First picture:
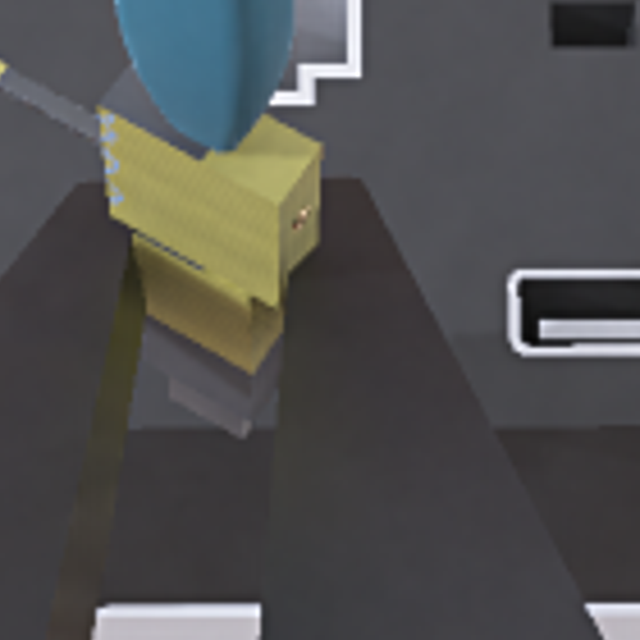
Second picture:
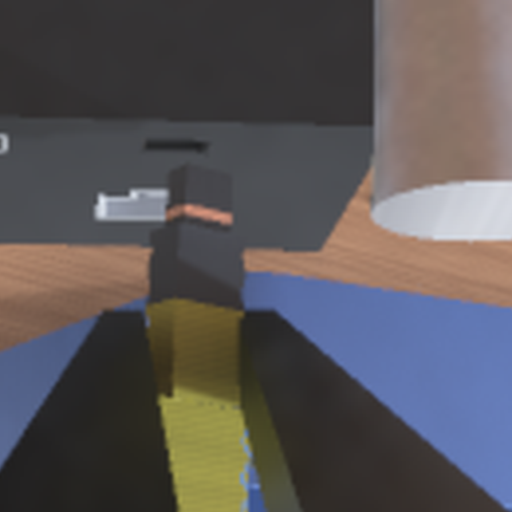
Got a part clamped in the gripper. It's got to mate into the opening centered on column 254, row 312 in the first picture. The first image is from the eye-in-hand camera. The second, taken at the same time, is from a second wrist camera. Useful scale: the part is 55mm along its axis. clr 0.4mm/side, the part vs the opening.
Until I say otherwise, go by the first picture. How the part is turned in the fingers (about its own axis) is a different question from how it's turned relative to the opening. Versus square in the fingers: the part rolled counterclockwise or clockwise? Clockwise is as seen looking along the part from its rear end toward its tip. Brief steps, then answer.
Across its tip, its midline runs from [183, 379] to [256, 421]
Square in the fingers, that would run from [176, 399] to [262, 400]
So it's rolled about 31° clockwise
Answer: clockwise

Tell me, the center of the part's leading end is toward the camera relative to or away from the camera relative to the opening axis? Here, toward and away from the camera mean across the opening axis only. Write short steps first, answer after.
The first picture: tip at [219, 400], opening at [254, 312]
The second picture: tip at [200, 172], opening at [175, 147]
Let g be the gap along the axis, d the offset away from the first picture's camera, and s the offset to the right in the first picture
s ≈ -2.7 mm
In the first picture it looks -5.1 mm out along the axis: 0.44 g + 0.9 d + 0.02 s = -5.1
In the second picture it looks 2.4 mm out along the axis: 0.95 g + 0.3 d + 0.01 s = 2.4
Solving: g = 5.1 mm, d = -8.1 mm
Answer: toward

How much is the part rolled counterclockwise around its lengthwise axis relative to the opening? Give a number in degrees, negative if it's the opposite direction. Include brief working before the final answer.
Across its tip, its midline runs from [183, 379] to [256, 421]
Matched to the opening, that would run from [176, 399] to [262, 400]
So it's rolled about 31° clockwise
Answer: -31

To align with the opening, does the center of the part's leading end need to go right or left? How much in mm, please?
right, 2.7 mm

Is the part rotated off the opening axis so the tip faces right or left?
left

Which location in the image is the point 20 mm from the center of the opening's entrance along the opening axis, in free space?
[242, 159]

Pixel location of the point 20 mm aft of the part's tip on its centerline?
[214, 250]

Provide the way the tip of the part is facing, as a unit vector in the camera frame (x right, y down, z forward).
[-0.05, 0.51, 0.86]

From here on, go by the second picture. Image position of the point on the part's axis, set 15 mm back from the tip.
[194, 330]

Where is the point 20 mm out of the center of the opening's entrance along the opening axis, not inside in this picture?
[173, 347]

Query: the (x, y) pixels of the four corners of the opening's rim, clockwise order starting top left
[145, 140], [207, 142], [203, 153], [143, 152]

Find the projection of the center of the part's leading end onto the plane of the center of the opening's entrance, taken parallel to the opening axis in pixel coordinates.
[200, 120]

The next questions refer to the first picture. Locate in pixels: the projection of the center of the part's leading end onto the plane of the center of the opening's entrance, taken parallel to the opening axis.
[223, 432]
